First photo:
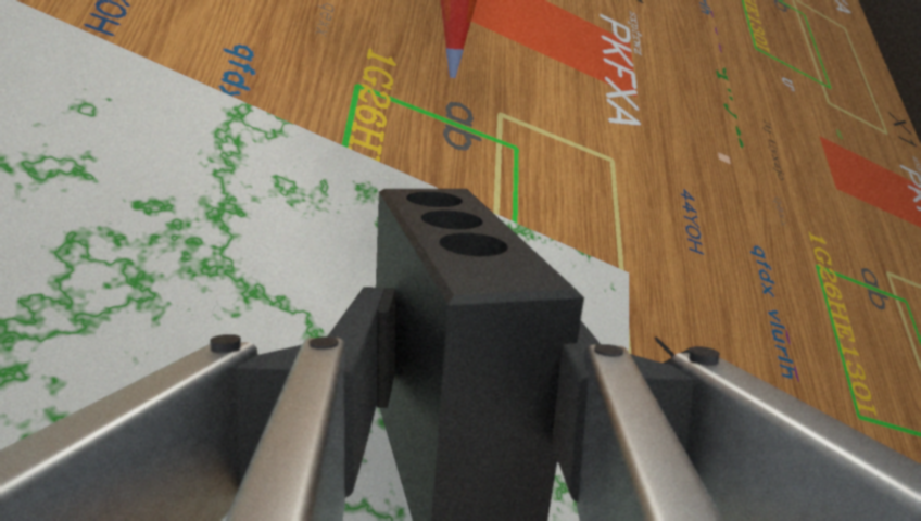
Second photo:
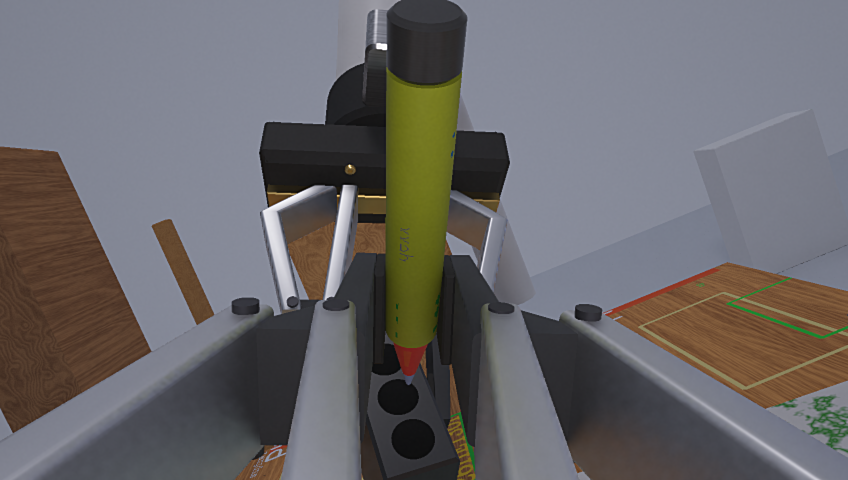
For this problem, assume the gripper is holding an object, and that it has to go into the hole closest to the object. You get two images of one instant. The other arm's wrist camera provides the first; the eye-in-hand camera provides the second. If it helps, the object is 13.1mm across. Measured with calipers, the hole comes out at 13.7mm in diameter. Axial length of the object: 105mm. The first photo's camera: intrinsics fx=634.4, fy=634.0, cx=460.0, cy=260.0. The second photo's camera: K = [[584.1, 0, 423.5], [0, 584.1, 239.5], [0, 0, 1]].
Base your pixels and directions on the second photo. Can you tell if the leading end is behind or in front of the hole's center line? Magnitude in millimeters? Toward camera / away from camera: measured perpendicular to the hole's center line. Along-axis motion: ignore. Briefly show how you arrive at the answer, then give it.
The second photo: leading end at (408, 382), hole at (413, 438)
The first photo: leading end at (452, 77), hole at (434, 199)
Let g be the gap along the axis, d the offset away from the second photo's camera, and s the offset to the right in the second photo
s ≈ -2.4 mm
In the second photo it looks 14.7 mm out along the axis: 0.48 g + 0.88 d + 0.01 s = 14.7
In the first photo it looks 27.3 mm out along the axis: 0.96 g - 0.27 d + 0.03 s = 27.3
Solving: g = 28.8 mm, d = 1.0 mm
So: Behind, 1.0 mm
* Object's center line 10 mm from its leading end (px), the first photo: (456, 30)
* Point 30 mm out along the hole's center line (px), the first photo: (443, 70)
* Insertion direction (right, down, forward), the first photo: [-0.08, 0.93, 0.36]
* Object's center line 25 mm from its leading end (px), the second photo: (411, 325)
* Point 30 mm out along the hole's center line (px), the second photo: (416, 383)
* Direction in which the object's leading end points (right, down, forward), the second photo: [-0.05, 0.74, 0.67]
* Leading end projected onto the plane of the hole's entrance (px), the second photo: (405, 435)
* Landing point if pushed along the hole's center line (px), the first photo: (443, 201)

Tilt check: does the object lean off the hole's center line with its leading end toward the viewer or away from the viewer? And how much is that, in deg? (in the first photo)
0 degrees
